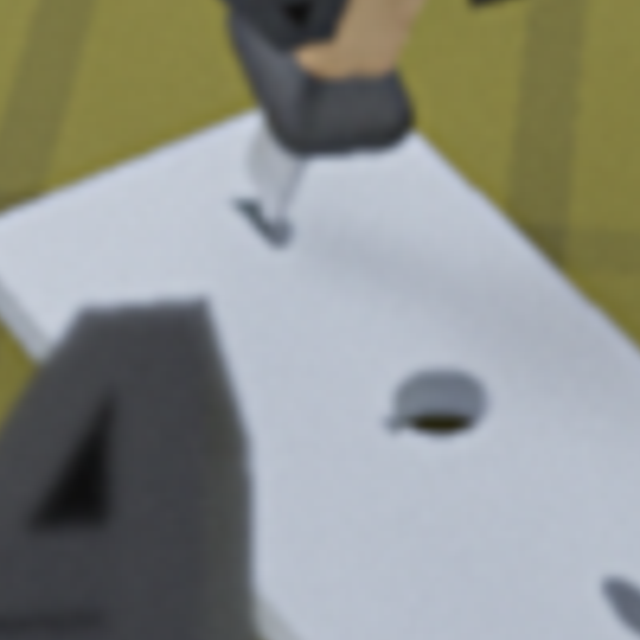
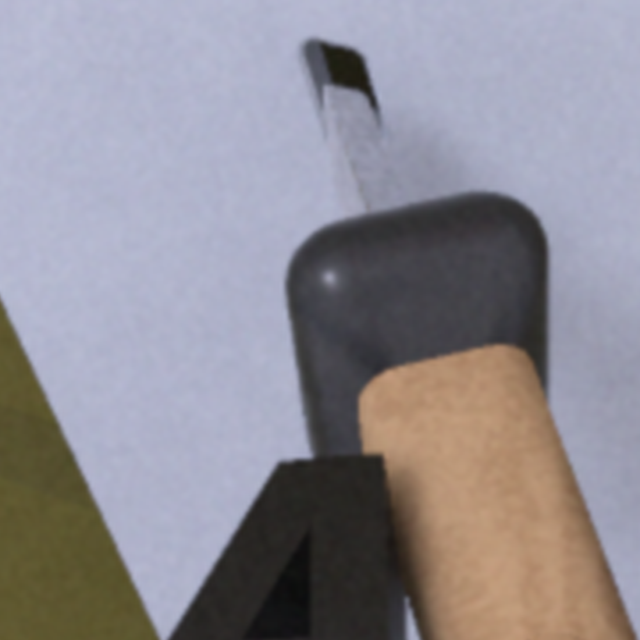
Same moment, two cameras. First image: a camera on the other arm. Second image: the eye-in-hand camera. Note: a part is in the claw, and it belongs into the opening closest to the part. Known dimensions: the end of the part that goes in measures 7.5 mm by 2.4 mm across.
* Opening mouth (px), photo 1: (267, 218)
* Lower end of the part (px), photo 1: (267, 191)
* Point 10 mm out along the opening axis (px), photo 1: (262, 132)
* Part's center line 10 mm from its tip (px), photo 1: (298, 119)
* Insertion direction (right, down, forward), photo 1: [-0.02, 0.66, 0.75]
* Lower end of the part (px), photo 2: (348, 130)
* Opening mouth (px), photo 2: (348, 104)
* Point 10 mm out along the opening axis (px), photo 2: (341, 196)
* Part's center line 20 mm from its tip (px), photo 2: (441, 397)
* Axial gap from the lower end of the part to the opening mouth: 3 mm
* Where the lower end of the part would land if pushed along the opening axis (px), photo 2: (350, 103)
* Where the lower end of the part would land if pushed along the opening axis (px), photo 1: (268, 217)
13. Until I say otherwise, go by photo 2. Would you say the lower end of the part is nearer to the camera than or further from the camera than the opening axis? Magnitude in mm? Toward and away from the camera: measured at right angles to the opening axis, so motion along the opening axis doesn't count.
0 mm
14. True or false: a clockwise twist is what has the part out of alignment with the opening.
True
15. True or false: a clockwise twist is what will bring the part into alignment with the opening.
False
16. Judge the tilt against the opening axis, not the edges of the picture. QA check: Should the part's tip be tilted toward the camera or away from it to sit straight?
The tip should be tilted 12° away from the camera.
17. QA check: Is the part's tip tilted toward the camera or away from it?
The tip is tilted 12° toward the camera.
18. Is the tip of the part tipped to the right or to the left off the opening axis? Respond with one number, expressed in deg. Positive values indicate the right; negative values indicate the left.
-16
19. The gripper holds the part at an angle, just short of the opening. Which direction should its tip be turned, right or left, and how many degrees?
Right, 16 degrees
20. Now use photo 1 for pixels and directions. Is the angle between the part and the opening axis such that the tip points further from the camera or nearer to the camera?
Further
